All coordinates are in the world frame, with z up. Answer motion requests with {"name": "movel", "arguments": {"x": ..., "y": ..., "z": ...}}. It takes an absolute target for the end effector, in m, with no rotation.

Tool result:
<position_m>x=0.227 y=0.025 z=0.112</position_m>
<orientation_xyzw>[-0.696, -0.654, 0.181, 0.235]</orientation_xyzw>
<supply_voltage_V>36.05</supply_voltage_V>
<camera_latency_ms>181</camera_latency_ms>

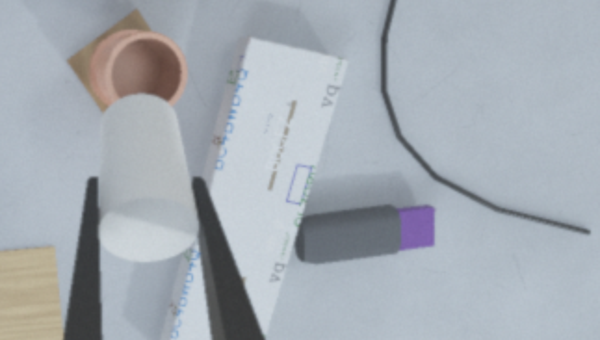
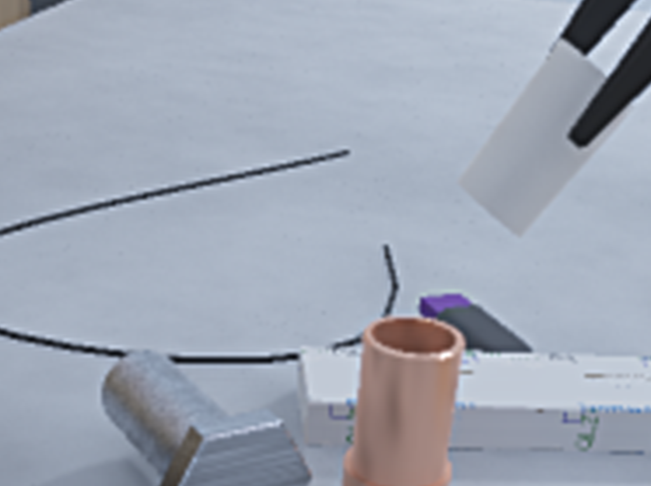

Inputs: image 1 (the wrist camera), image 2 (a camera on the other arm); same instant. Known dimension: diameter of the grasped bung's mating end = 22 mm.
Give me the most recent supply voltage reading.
36.05 V
